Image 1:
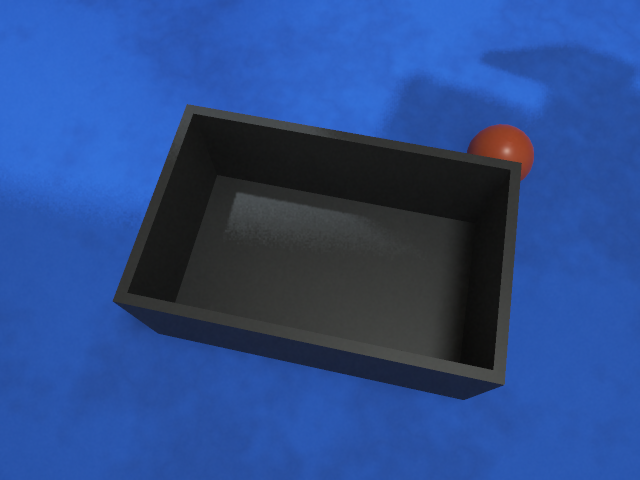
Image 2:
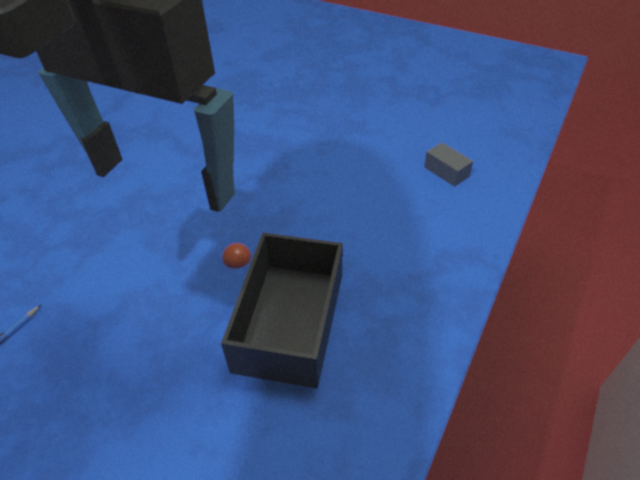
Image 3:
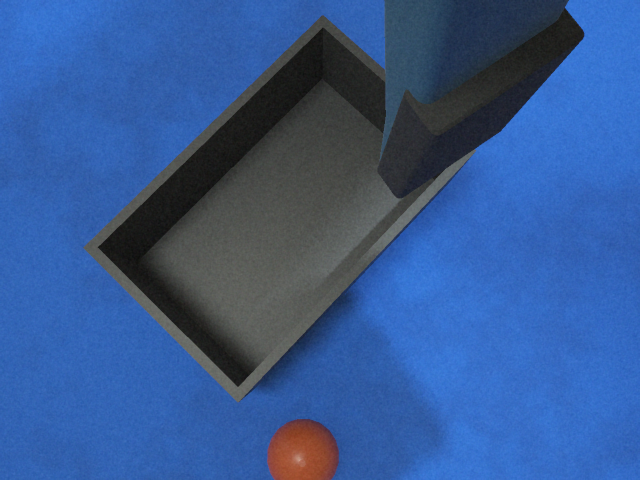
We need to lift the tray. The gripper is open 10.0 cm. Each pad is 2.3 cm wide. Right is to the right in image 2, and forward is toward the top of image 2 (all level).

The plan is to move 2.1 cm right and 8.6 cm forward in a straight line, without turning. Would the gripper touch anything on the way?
No.
